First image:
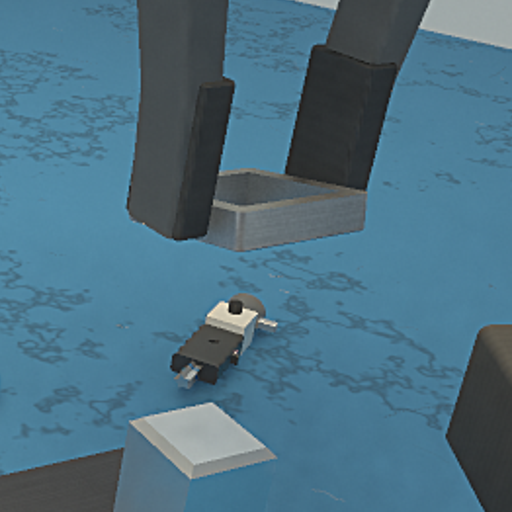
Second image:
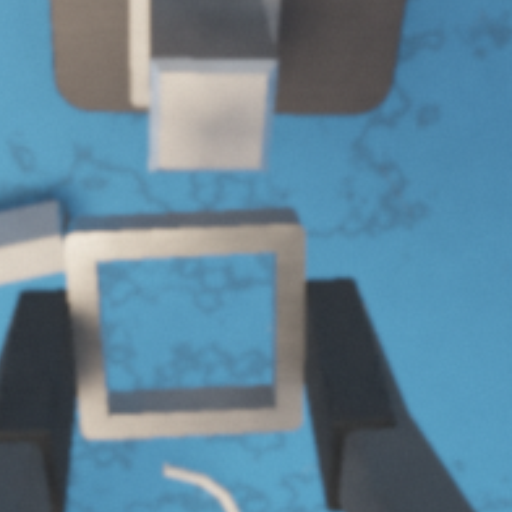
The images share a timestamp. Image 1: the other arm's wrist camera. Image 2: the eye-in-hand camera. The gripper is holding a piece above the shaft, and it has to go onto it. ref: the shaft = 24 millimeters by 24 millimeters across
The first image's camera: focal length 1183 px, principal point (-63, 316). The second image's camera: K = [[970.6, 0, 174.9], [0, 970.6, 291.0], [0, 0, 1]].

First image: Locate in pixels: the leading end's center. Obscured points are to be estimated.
(243, 224)
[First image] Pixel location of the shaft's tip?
(203, 432)
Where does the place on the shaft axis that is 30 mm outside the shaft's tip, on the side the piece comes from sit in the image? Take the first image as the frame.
(227, 315)
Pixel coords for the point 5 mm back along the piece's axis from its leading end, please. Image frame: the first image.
(245, 200)
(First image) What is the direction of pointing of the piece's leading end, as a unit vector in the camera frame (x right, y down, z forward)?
[0.02, 0.95, 0.30]
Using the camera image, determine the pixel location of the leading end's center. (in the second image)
(187, 314)
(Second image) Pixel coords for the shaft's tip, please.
(211, 122)
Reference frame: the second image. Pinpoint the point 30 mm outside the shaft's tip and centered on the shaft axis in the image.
(219, 202)
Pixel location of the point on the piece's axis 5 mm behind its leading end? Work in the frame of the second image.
(188, 329)
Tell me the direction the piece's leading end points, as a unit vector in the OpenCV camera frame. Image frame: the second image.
[-0.02, -0.41, 0.91]
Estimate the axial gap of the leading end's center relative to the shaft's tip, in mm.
54.4
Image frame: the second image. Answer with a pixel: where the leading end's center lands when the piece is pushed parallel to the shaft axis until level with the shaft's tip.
(181, 147)
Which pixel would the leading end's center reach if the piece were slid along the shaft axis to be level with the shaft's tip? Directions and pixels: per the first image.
(196, 449)
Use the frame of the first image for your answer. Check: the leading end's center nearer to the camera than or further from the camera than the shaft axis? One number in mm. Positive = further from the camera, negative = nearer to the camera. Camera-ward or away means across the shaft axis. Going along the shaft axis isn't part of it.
-7.8
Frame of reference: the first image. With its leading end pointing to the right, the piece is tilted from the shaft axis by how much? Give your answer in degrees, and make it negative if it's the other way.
+8
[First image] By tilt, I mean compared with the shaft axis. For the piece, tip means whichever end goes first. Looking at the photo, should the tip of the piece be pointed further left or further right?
It should be pointed further left.
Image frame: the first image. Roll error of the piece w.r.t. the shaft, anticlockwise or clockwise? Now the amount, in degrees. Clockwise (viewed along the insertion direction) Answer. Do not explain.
3° anticlockwise
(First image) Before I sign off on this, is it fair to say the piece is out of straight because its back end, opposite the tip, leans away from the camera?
Yes
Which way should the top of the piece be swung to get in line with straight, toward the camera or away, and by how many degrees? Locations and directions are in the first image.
Toward the camera, 9°
